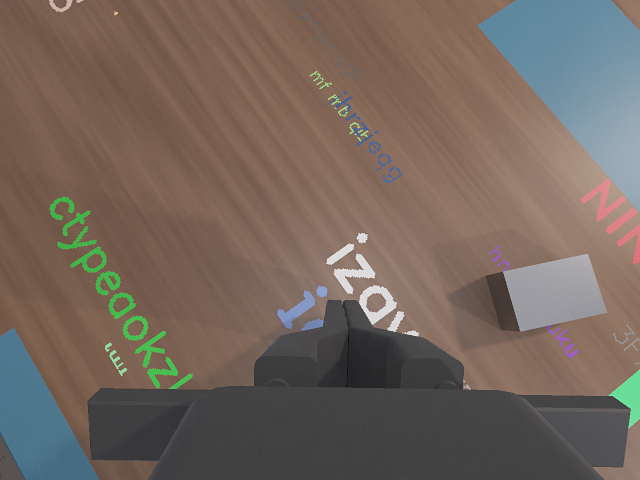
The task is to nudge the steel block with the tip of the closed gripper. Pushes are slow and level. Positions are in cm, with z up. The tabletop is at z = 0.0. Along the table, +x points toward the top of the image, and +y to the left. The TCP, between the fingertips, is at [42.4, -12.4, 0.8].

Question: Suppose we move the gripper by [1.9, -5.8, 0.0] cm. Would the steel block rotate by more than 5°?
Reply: Yes

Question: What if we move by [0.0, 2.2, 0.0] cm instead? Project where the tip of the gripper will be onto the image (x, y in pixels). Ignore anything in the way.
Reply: [278, 330]

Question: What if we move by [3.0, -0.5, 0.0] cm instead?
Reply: [354, 244]
